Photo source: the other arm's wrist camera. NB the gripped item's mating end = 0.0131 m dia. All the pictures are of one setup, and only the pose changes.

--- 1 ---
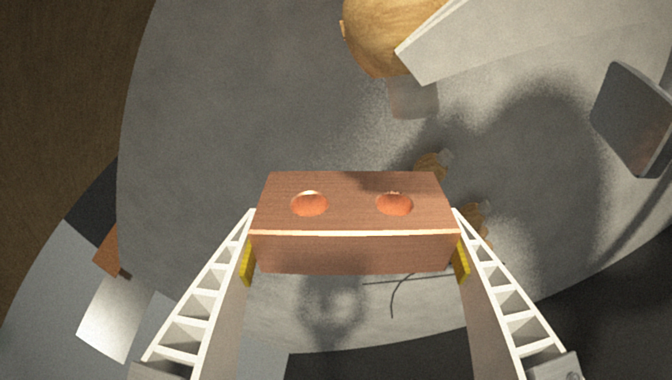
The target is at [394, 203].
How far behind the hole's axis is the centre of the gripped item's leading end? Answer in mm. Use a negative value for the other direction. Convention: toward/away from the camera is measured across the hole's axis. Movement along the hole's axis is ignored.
-10.4
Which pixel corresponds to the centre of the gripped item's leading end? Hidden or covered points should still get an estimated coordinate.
[416, 114]

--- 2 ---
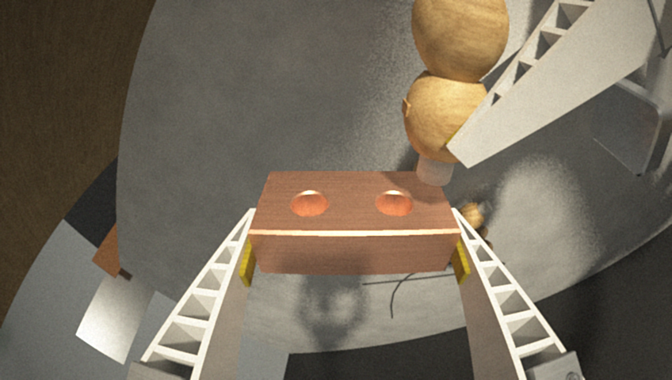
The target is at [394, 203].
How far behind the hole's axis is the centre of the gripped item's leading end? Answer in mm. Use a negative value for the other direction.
6.6
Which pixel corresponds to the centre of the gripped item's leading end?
[433, 176]

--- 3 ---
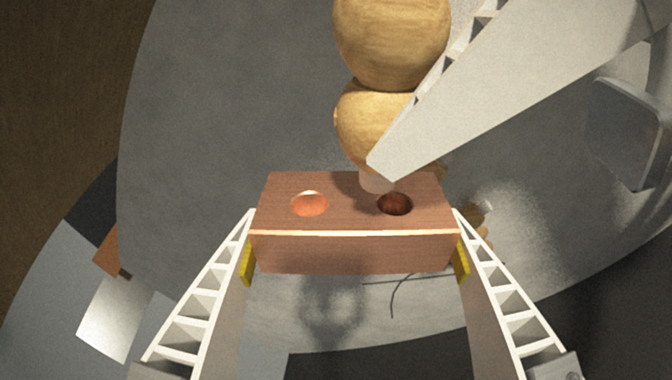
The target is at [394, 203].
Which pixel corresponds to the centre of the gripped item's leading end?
[377, 182]

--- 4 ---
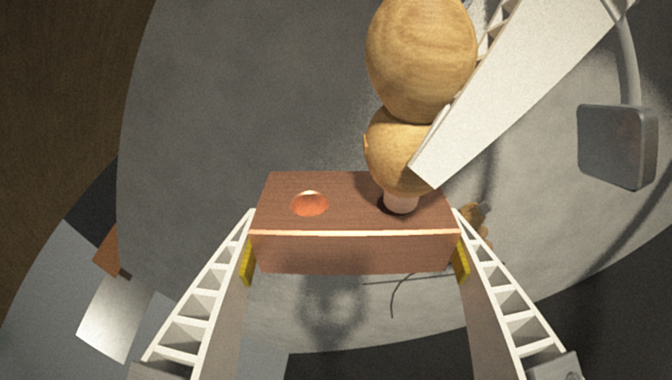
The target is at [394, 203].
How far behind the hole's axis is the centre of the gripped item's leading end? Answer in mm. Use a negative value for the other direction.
0.6
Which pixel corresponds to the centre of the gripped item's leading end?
[400, 201]

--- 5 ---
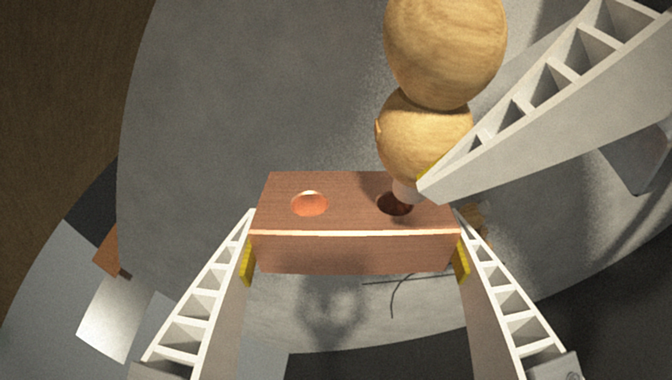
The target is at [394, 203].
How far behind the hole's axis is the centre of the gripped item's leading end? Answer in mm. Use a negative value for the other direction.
-1.4
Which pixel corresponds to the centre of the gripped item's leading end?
[409, 190]

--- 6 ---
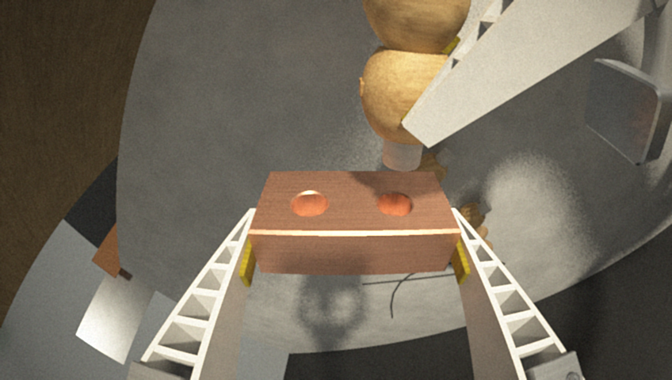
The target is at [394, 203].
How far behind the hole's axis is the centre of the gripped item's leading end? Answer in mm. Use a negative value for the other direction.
0.0
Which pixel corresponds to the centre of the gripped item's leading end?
[400, 161]

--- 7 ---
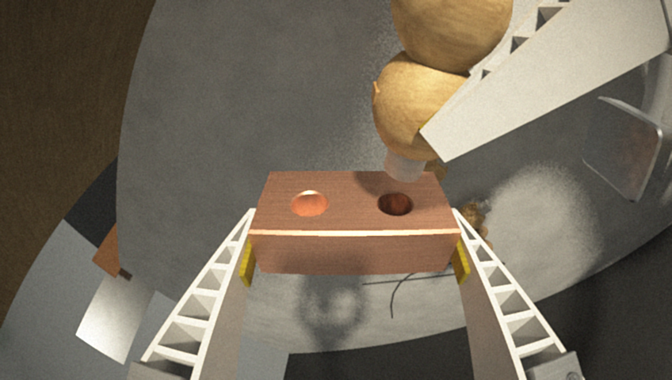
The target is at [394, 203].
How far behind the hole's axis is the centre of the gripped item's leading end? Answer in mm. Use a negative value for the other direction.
-3.0
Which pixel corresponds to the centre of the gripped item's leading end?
[402, 169]

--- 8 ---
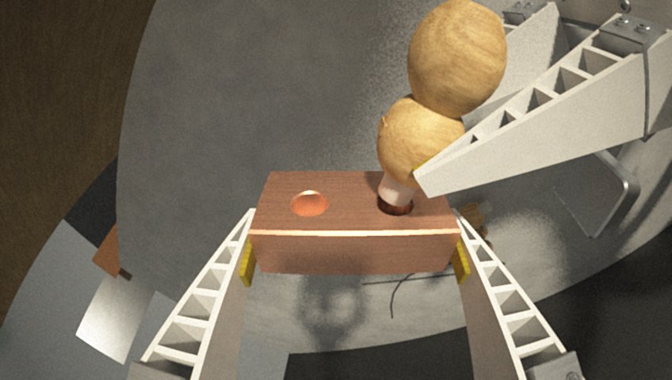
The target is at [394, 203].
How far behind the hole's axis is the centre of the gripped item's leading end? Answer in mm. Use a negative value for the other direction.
2.2
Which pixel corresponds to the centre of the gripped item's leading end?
[393, 195]
